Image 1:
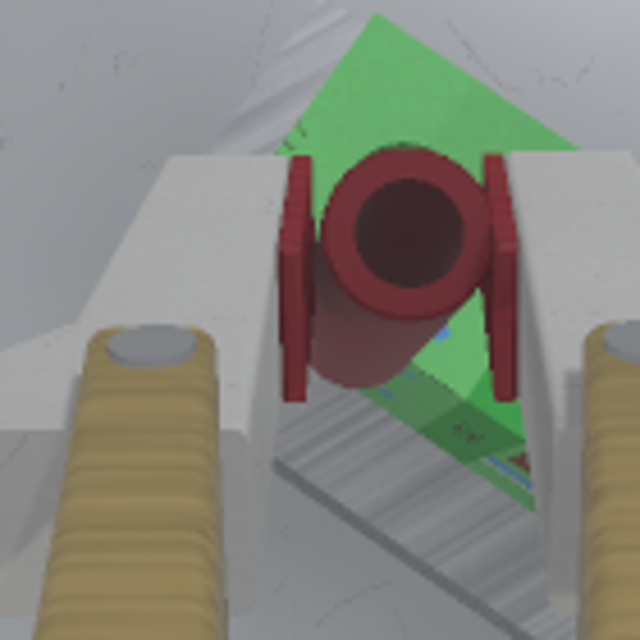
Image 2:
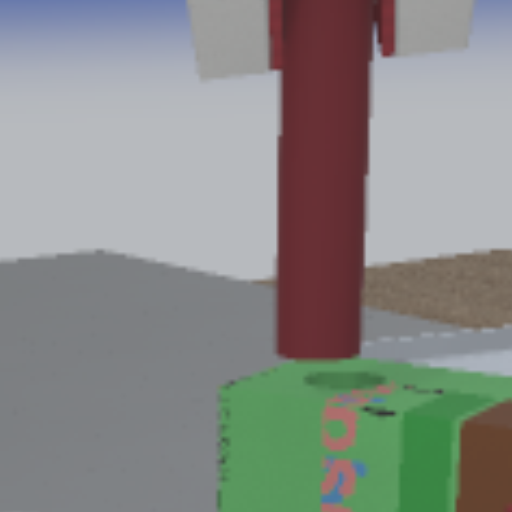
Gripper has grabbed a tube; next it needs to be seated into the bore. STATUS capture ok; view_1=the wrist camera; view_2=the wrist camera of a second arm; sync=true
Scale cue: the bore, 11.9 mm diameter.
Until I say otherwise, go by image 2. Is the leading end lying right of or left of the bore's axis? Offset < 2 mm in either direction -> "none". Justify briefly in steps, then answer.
Leading end at (317, 352), bore at (344, 379)
Gap along the axis ≈ 6.9 mm
Pushed straight in, it lands at (316, 402)
Its miss has a component of 27.5 px left
Scale that way ≈ 7.14 px/mm
Offset = 27.5 / 7.14 = 3.9 mm
=> Left
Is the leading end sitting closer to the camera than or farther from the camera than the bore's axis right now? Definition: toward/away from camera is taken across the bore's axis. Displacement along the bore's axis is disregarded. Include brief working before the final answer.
Leading end at (317, 352), bore at (344, 379)
Gap along the axis ≈ 6.9 mm
Pushed straight in, it lands at (316, 402)
Its miss has a component of 22.7 px closer to the camera
Scale that way ≈ 1.63 px/mm
Offset = 22.7 / 1.63 = 13.9 mm
=> Closer
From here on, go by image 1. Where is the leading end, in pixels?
(357, 327)
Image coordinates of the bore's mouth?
(403, 200)
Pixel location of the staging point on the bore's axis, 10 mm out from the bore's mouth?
(413, 181)
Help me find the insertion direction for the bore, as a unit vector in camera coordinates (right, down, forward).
[-0.04, 0.17, 0.99]
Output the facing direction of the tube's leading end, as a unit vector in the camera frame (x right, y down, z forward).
[-0.04, 0.17, 0.99]
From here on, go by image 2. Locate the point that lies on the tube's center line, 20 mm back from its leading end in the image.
(321, 201)
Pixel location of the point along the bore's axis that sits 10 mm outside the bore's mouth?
(346, 311)
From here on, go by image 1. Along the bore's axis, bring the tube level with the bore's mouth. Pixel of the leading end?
(353, 335)
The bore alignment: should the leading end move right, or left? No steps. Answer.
Right
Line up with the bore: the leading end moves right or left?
Right
